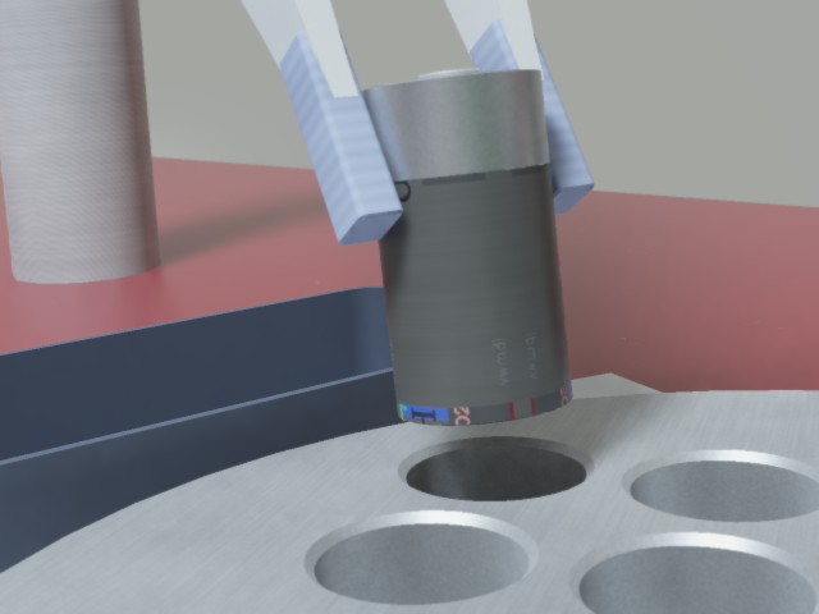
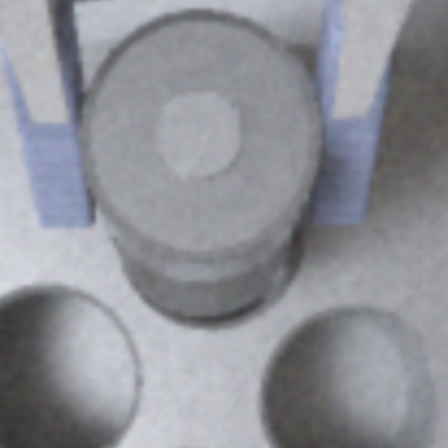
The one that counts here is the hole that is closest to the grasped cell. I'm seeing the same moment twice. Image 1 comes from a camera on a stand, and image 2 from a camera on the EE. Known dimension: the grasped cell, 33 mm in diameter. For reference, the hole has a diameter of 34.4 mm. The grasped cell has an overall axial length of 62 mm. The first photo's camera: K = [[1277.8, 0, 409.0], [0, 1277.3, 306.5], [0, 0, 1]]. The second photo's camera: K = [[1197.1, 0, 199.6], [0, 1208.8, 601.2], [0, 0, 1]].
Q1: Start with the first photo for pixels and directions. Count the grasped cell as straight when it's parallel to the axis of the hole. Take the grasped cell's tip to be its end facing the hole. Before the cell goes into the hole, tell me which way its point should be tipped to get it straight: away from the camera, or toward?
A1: Away
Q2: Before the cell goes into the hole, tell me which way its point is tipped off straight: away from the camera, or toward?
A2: Toward
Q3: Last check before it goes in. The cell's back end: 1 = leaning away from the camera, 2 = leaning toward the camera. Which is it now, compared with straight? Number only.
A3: 1
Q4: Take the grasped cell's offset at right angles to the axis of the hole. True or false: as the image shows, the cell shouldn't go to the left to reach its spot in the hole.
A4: True
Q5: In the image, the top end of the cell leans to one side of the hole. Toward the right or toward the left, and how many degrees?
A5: Toward the left, 3.9°
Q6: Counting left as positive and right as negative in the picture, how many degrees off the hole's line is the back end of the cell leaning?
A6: 3.9°
